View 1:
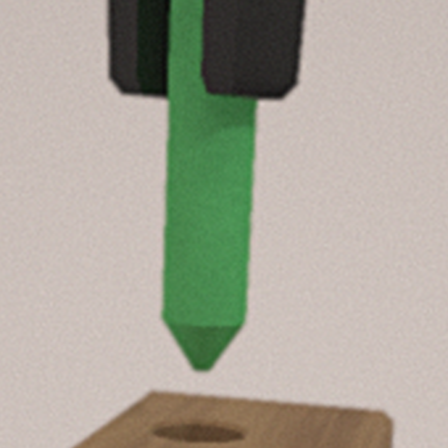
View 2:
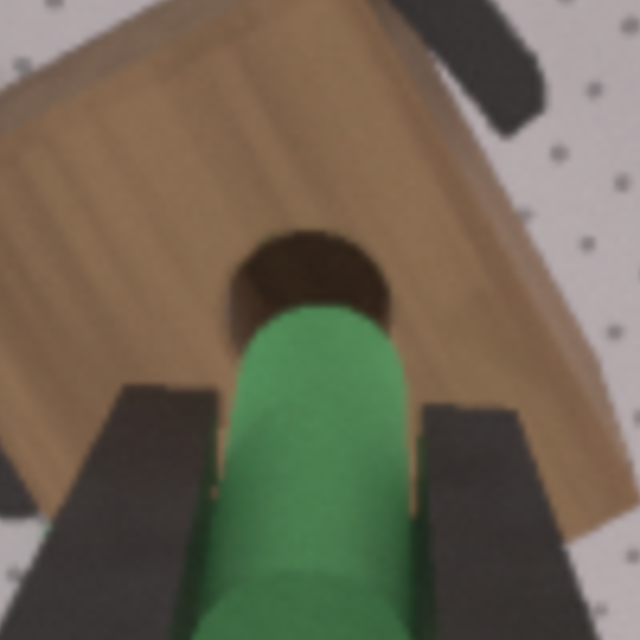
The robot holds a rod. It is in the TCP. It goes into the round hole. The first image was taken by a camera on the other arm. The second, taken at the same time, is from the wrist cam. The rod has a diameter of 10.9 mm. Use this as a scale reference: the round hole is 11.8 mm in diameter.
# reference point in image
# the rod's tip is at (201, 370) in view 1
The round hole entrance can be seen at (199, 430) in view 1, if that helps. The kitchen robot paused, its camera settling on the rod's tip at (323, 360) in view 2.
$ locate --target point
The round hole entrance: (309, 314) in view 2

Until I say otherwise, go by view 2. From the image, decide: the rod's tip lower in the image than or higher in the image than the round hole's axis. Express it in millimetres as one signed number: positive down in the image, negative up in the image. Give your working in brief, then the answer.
Tip at (323, 360), round hole at (309, 314)
Gap along the axis ≈ 7.4 mm
Pushed straight in, it lands at (325, 332)
Its miss has a component of 18.8 px down in the image
Scale that way ≈ 13.83 px/mm
Offset = 18.8 / 13.83 = 1.4 mm
So: +1.4
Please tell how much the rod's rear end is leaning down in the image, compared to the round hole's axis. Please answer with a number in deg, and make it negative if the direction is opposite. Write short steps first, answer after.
Tip at (323, 360)
30 mm back along its center line: (313, 501)
If it were straight, that would be at (313, 501)
The difference has a component of 0.0 px up in the image
At about 16.94 px/mm, that's 0.0 / 16.94 = 0.0 mm
Its rear end leans asin(0.0 / 30) = 0° that way
So: 0
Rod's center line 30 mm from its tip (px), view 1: (211, 126)
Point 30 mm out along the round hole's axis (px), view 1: (208, 189)
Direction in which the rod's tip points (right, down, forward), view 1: [-0.05, 0.97, 0.25]
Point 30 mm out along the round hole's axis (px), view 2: (297, 439)
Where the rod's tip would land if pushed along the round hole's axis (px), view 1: (199, 427)
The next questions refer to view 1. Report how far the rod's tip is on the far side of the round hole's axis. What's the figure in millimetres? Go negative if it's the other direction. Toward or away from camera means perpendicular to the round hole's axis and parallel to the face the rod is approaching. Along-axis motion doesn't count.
+1.8
